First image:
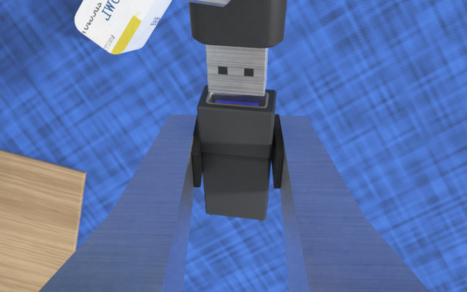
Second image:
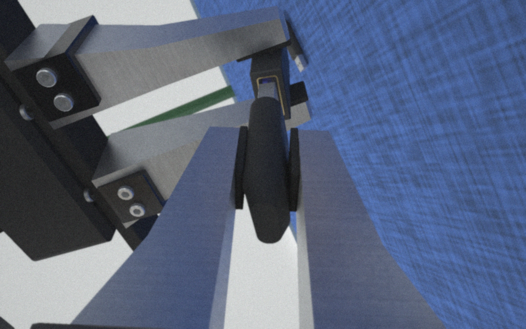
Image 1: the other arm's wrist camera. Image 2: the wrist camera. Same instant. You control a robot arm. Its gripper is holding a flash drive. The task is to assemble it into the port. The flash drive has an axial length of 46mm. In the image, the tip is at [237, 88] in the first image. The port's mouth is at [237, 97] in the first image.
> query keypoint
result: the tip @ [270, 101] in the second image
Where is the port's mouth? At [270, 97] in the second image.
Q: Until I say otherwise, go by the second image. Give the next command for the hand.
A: It's lined up and straight, so push it straight in.

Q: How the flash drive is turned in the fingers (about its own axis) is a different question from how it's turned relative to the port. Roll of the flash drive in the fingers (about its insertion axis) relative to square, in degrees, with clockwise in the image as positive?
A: -12°

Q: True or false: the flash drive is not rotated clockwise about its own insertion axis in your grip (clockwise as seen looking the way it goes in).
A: True

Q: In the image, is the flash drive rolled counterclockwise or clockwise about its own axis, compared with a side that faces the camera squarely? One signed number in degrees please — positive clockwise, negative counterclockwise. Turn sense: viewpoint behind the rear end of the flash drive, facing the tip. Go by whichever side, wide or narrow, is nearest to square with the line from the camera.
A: -12
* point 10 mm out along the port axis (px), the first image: [237, 57]
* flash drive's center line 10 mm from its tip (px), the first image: [237, 46]
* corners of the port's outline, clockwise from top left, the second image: [257, 79], [276, 76], [283, 115], [266, 117]
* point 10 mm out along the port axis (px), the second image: [270, 116]
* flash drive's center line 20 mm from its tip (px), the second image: [269, 144]
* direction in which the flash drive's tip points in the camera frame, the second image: [0.04, -0.61, 0.79]
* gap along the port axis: 2.4 mm
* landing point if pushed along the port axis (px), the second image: [270, 97]
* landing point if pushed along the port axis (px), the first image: [237, 97]
